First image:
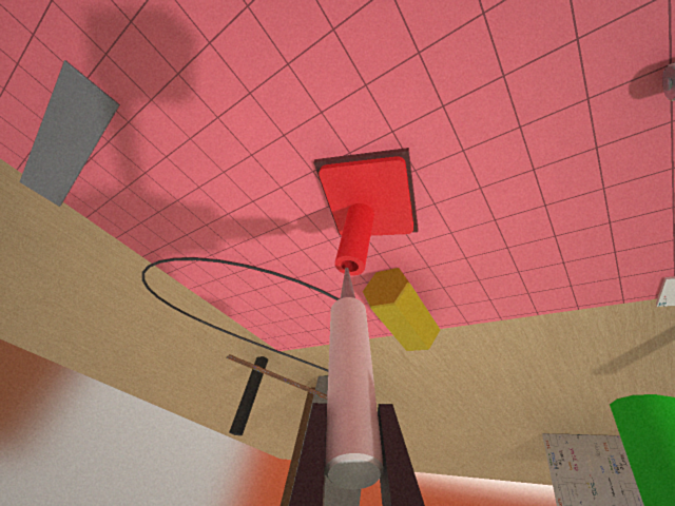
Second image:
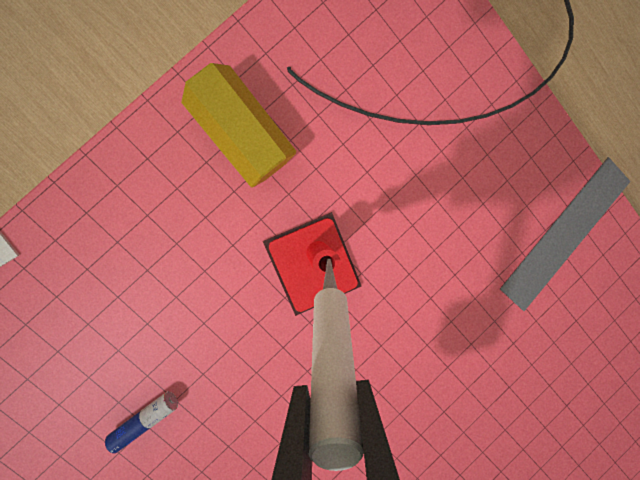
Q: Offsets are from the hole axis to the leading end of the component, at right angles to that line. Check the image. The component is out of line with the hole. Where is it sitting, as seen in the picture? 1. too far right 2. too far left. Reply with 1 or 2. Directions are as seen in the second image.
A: 1

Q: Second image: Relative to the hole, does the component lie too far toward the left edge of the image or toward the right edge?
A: It lies too far toward the right edge.

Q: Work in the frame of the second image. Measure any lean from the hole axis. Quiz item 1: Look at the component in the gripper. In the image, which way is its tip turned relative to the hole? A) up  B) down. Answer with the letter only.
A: A

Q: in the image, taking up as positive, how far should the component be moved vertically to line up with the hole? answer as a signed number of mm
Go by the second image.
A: -2.4 mm

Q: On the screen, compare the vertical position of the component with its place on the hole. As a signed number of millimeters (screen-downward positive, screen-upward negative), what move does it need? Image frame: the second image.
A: +2.4 mm

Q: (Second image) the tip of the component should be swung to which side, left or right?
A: left

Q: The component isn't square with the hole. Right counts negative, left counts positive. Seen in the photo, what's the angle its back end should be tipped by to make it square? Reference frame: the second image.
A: -7°

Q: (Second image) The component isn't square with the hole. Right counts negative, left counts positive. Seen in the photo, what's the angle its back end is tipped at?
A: 7°
